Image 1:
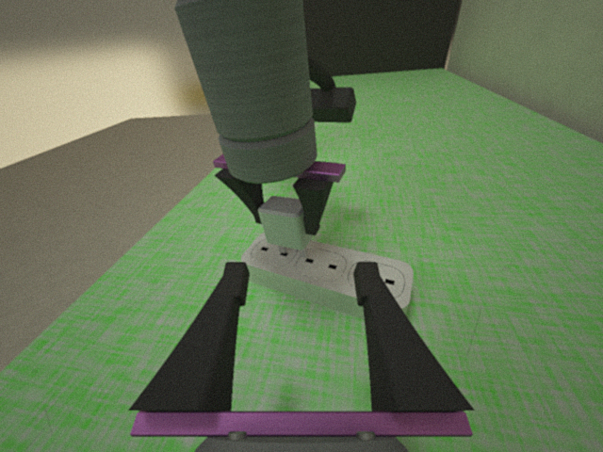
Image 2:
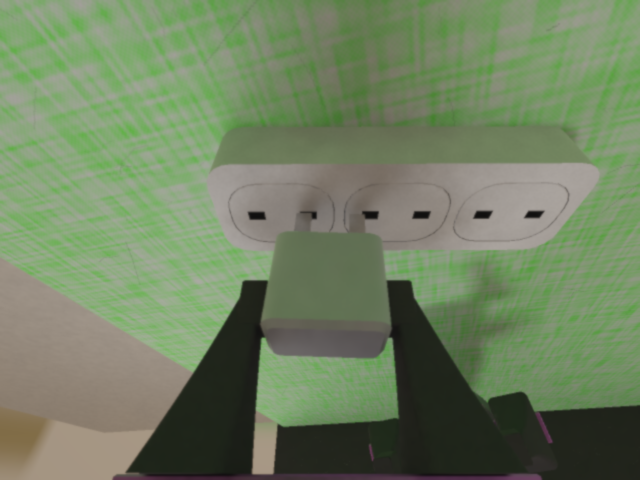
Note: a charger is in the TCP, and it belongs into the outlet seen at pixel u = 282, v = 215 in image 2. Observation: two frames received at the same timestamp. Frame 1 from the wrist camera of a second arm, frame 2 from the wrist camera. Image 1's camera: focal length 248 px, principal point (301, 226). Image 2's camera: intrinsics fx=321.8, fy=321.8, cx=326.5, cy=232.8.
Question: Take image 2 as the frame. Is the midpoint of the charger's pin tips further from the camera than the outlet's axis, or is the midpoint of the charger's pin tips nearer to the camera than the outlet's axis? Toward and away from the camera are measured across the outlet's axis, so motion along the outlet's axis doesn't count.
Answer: Nearer

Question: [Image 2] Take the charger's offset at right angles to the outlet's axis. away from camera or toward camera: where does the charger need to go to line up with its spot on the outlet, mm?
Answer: away from camera, 3.1 mm

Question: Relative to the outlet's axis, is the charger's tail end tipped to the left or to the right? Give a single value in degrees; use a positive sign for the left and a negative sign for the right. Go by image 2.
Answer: 2

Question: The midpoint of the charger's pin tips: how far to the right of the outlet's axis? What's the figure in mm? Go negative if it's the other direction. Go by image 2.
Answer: 20.2

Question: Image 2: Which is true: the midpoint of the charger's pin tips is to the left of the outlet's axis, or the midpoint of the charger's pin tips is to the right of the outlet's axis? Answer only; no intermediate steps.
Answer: Right

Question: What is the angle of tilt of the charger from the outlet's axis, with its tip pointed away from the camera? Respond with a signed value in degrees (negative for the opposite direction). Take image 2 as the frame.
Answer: 0

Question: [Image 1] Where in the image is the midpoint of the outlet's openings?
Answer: (274, 251)

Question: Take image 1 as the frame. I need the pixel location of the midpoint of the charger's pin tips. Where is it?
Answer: (293, 254)

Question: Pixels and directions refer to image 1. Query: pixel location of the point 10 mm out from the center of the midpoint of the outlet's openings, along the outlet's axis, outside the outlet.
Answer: (272, 243)

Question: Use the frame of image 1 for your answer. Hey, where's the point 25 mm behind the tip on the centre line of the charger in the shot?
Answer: (289, 233)

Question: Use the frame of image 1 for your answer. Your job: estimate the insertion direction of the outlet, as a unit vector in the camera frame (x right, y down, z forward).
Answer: [0.09, 0.79, 0.61]

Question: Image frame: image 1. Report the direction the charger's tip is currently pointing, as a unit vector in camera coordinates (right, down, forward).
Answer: [0.13, 0.80, 0.59]

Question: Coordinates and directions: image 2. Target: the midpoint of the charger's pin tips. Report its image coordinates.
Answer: (330, 216)

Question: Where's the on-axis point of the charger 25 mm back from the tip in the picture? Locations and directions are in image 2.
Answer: (328, 264)

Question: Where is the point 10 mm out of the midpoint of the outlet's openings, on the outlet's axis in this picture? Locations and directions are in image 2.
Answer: (280, 233)

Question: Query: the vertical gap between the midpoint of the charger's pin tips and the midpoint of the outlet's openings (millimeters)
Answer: 1.7

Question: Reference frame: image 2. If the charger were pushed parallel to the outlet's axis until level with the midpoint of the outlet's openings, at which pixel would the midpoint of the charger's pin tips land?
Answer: (330, 213)

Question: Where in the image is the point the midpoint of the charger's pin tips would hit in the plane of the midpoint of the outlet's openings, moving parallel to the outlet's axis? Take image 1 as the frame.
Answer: (293, 255)
